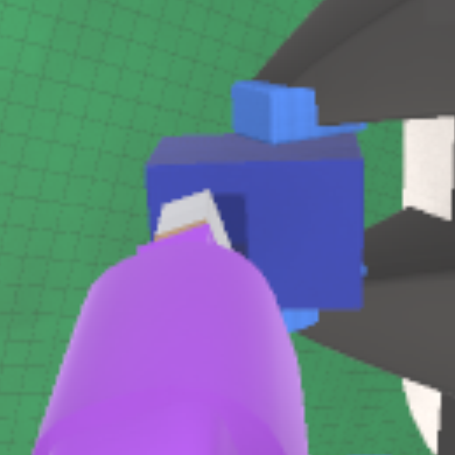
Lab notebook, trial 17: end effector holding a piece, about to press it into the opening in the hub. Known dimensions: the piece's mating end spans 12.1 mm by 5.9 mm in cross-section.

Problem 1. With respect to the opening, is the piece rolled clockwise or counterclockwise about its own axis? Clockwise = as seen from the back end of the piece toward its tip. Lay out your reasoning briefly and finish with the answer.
Across its tip, its midline runs from (182, 246) to (225, 232)
Matched to the opening, that would run from (181, 240) to (226, 238)
So it's rolled about 17° counterclockwise
=> counterclockwise
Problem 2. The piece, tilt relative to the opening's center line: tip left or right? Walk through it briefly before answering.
Tip at (203, 239)
30 mm back along its center line: (190, 360)
If it were straight, that would be at (173, 348)
The difference has a component of 19.6 px right
At about 10.83 px/mm, that's 19.6 / 10.83 = 1.8 mm
Its back end leans asin(1.8 / 30) = 3° that way, so its tip points left
=> left
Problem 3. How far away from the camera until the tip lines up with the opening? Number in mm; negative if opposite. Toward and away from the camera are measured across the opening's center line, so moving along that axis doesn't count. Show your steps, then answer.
Tip at (203, 239), opening at (222, 241)
Gap along the axis ≈ 6.0 mm
Pushed straight in, it lands at (208, 224)
Its miss has a component of 13.1 px towards the camera
Scale that way ≈ 7.27 px/mm
Offset = 13.1 / 7.27 = 1.8 mm
=> +1.8
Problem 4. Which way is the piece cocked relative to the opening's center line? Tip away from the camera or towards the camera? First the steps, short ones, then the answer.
If it were straight, the piece would be seen about 20° from end-on
It's seen about 22° from end-on
Its back end leans 22 - 20 = 2° away from the camera, so its tip points towards the camera
=> towards
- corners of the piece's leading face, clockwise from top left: (165, 205), (208, 190), (240, 272), (198, 286)
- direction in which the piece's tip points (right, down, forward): [-0.03, -0.52, 0.85]
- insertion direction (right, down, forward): [0.02, -0.48, 0.87]
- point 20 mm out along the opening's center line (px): (208, 302)
